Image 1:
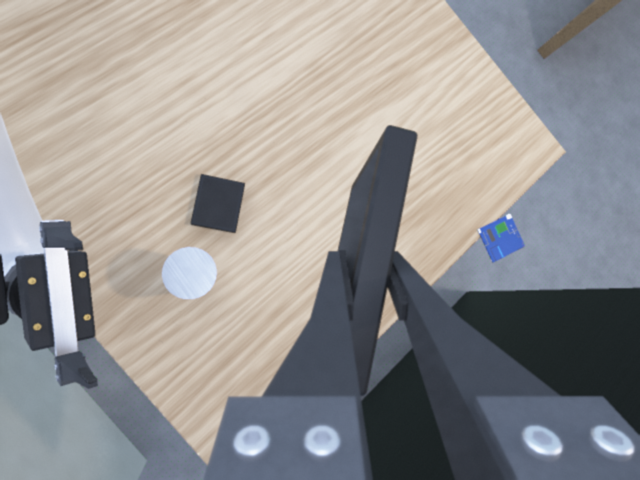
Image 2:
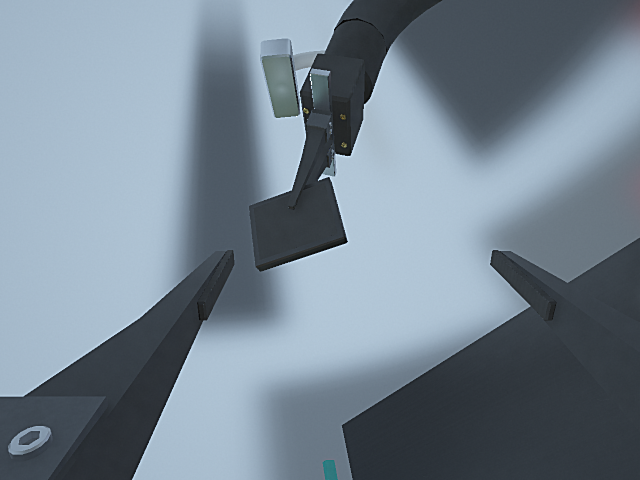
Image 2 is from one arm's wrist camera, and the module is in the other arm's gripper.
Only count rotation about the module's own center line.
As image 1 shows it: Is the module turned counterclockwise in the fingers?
no
